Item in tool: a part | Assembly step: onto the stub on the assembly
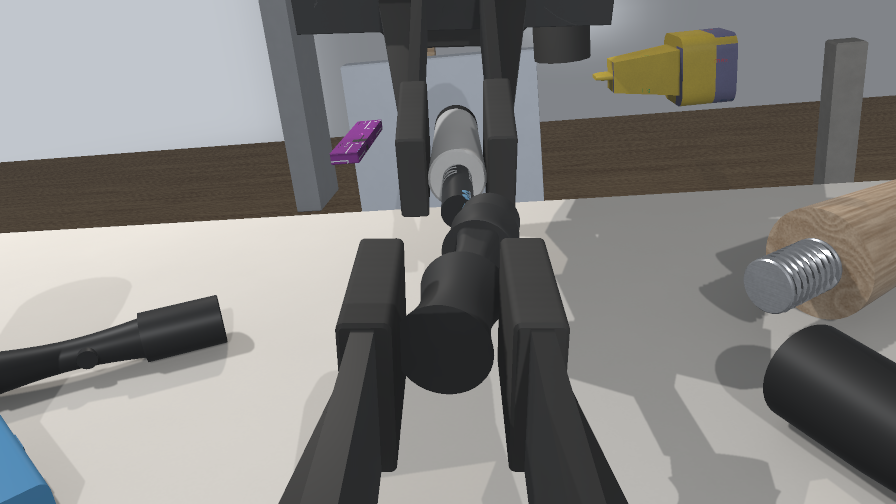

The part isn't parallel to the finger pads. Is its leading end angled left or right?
right
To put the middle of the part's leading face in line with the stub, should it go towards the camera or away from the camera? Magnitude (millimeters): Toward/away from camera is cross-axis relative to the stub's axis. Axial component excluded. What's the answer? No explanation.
towards, 2.2 mm
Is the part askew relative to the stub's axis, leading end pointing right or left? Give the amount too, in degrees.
right, 11 deg
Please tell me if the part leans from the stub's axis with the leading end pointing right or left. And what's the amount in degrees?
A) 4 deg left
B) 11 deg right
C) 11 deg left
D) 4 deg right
B
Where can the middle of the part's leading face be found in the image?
(489,221)
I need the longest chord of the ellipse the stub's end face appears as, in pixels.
35 px
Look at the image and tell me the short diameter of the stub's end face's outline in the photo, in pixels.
33 px
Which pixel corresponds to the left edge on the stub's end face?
(440,213)
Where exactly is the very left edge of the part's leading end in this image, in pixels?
(459,222)
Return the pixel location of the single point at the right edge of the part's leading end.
(520,220)
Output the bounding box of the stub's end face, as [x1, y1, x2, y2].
[440, 195, 475, 228]
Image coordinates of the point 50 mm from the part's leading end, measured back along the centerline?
(447,337)
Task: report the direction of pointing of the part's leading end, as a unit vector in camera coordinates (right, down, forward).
[0.18, -0.40, 0.90]
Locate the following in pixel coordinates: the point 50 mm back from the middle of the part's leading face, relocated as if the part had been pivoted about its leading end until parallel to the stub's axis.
(505,310)
